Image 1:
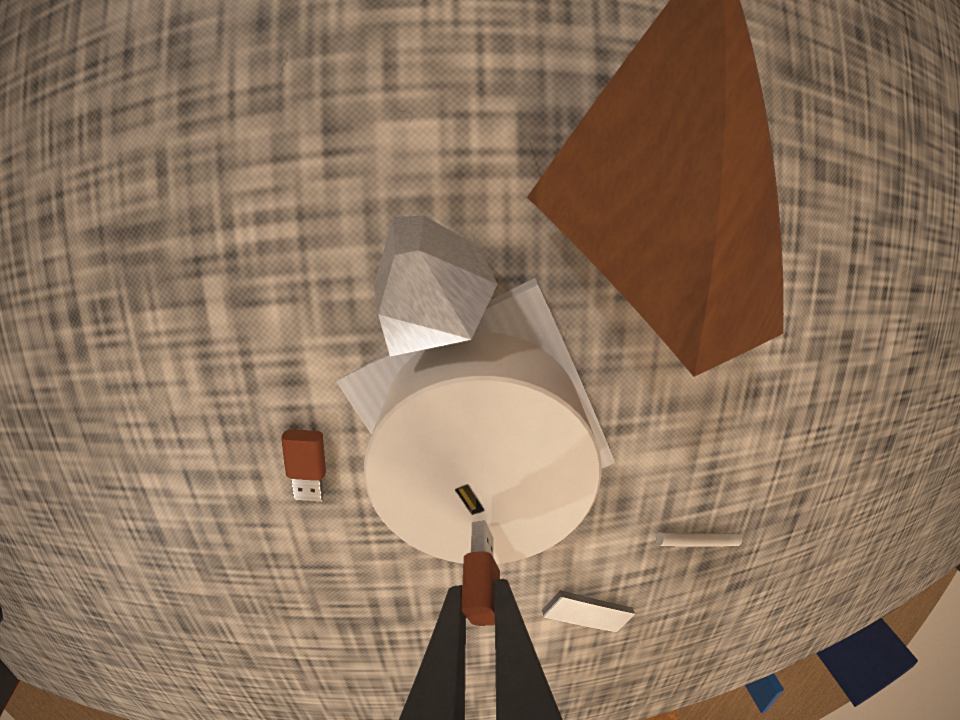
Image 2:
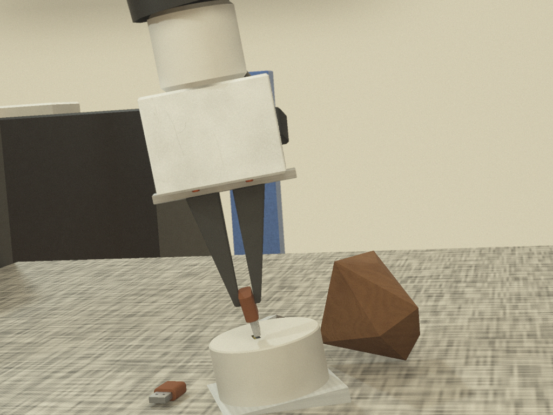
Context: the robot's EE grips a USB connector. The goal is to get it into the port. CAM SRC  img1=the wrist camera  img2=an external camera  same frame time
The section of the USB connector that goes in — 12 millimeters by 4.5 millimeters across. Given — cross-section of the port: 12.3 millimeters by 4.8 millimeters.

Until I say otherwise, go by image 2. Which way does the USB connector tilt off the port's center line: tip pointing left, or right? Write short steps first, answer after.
Tip at (257, 332)
30 mm back along its center line: (244, 292)
If it were straight, that would be at (248, 288)
The difference has a component of 4.7 px left
At about 1.54 px/mm, that's 4.7 / 1.54 = 3.1 mm
Its rear end leans asin(3.1 / 30) = 6° that way, so its tip points right
So: Right

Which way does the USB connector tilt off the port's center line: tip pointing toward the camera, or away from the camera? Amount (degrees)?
14 degrees away

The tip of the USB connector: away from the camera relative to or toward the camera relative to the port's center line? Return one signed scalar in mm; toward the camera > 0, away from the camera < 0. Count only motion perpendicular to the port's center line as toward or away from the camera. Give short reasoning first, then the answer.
Image 2: tip at (257, 332), port at (255, 336)
Image 1: tip at (483, 530), port at (469, 500)
Let g be the gap along the axis, d the offset away from image 2's camera, and s the offset to the right in image 2
s ≈ 1.4 mm
In image 2 it looks 2.8 mm out along the axis: 0.97 g + 0.25 d = 2.8
In image 1 it looks 9.8 mm out along the axis: 0.64 g - 0.72 d - 0.26 s = 9.8
Solving: g = 5.3 mm, d = -9.4 mm
So: 9.4

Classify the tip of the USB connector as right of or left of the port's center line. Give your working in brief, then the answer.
Tip at (257, 332), port at (255, 336)
Gap along the axis ≈ 5.3 mm
Pushed straight in, it lands at (258, 339)
Its miss has a component of 2.1 px right
Scale that way ≈ 1.51 px/mm
Offset = 2.1 / 1.51 = 1.4 mm
So: Right

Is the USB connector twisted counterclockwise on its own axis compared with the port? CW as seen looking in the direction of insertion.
No

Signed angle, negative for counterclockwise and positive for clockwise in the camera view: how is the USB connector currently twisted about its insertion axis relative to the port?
13°
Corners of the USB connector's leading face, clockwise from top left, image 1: (471, 521), (485, 520), (493, 538), (480, 539)
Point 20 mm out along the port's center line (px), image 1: (468, 544)
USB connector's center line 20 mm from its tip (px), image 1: (481, 586)
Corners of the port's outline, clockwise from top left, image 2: (250, 335), (257, 333), (261, 337), (254, 339)
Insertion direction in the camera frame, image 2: [0.19, 0.97, 0.13]
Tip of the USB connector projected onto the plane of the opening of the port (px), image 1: (482, 519)
